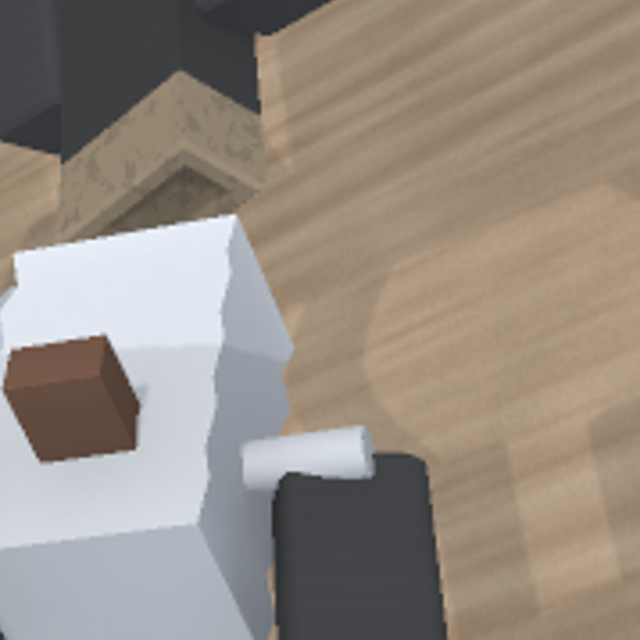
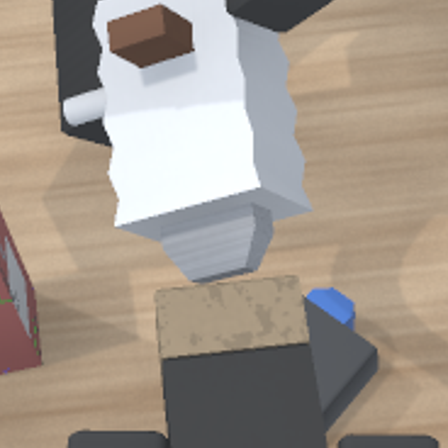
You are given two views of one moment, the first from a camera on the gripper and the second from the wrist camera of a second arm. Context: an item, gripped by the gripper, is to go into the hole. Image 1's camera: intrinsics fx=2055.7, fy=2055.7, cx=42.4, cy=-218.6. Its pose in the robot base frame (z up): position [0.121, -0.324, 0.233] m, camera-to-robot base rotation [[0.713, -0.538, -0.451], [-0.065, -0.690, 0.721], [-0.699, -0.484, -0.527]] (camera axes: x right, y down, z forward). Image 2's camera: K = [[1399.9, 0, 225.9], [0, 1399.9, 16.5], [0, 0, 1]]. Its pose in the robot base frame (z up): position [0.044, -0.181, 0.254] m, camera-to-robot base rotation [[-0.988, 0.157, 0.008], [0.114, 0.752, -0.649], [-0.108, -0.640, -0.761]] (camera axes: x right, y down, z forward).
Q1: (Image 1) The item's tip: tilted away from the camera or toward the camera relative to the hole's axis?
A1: Away
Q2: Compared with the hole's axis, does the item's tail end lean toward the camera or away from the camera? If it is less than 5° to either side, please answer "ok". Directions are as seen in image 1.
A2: Toward
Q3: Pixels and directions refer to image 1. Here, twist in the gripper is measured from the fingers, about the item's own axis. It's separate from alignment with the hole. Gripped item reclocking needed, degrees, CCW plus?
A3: -20°
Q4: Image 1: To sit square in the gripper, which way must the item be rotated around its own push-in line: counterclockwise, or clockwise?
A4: It must be rotated clockwise, by 20 degrees.
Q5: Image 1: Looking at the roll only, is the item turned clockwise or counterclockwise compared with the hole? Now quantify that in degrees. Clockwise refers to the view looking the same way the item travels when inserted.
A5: Clockwise, 30°
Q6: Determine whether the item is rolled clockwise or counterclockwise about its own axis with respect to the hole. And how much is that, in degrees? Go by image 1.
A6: Clockwise, 30°
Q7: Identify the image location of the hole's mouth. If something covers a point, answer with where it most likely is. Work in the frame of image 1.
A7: (161, 215)
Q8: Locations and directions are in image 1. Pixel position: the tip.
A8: (162, 240)
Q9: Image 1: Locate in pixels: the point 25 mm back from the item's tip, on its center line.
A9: (116, 553)
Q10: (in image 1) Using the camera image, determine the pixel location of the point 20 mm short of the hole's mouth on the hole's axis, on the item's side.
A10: (170, 480)
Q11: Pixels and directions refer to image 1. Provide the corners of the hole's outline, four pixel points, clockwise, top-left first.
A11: (90, 238), (185, 164), (234, 192), (139, 264)
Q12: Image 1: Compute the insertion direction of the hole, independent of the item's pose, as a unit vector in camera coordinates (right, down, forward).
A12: [0.02, -0.63, 0.78]
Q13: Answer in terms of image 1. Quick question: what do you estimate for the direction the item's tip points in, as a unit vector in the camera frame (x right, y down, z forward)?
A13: [0.15, -0.52, 0.84]
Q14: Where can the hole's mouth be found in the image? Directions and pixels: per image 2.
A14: (225, 296)
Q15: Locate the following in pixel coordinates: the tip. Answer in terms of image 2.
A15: (223, 275)
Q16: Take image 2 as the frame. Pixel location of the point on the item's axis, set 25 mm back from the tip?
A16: (189, 27)
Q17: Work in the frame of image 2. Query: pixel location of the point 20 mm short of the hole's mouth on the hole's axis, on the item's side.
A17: (200, 108)
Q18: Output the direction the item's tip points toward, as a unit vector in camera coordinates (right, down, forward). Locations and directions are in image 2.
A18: [0.13, 0.91, -0.39]
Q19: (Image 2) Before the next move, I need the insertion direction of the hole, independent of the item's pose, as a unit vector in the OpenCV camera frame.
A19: [0.13, 0.82, -0.55]
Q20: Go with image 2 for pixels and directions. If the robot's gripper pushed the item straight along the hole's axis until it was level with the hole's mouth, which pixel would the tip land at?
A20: (226, 296)
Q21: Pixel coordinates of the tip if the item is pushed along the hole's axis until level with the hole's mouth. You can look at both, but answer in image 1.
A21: (162, 216)
